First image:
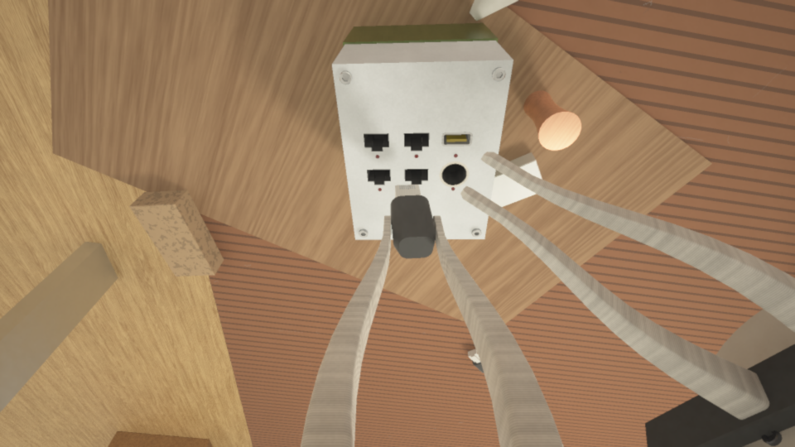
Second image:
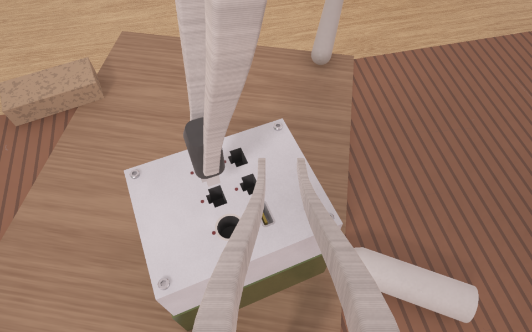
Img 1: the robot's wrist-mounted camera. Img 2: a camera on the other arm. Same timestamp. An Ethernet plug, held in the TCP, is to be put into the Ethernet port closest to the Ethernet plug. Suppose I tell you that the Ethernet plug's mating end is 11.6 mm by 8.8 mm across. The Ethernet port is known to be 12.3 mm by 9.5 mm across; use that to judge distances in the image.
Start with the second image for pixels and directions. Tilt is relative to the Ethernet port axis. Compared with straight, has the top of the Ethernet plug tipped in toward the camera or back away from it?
It has tipped 5.5 degrees in toward the camera.
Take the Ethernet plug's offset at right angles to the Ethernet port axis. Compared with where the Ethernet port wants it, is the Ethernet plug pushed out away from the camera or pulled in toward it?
Pushed out
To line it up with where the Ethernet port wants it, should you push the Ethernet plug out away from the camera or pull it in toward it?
Pull in
